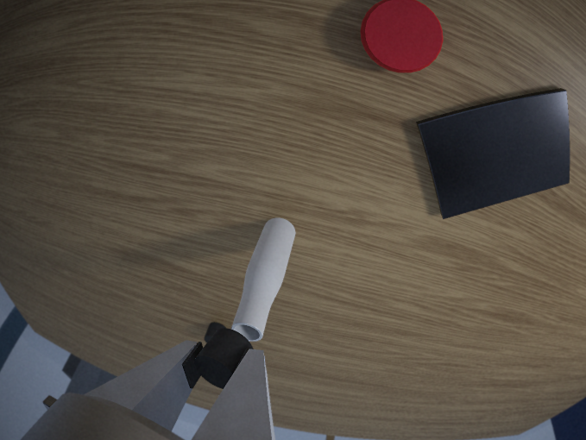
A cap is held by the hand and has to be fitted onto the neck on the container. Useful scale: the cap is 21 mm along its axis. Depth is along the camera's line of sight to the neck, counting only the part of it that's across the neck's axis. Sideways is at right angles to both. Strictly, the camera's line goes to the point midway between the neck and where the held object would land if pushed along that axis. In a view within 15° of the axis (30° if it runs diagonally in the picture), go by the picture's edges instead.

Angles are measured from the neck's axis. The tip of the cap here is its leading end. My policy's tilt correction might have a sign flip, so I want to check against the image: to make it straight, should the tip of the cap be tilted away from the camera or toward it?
The tip should be tilted toward the camera.
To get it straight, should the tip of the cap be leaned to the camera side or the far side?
Lean it 9° to the camera side.
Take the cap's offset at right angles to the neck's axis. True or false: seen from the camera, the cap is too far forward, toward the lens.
True
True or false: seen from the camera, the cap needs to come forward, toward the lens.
False
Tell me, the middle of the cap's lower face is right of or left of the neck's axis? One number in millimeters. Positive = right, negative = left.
-4.9
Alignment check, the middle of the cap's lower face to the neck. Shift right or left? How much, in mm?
right, 4.9 mm
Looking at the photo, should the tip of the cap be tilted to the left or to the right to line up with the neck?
To the left.
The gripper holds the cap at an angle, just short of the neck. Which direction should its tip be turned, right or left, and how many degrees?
Left, 13 degrees
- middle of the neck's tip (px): (246, 332)
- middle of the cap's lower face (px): (233, 345)
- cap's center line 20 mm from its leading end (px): (216, 371)
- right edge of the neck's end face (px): (262, 337)
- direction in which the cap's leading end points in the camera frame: [0.21, -0.45, 0.87]
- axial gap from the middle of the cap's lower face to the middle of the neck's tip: 13.8 mm
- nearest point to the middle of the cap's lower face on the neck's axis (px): (240, 352)
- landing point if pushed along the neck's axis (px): (240, 324)
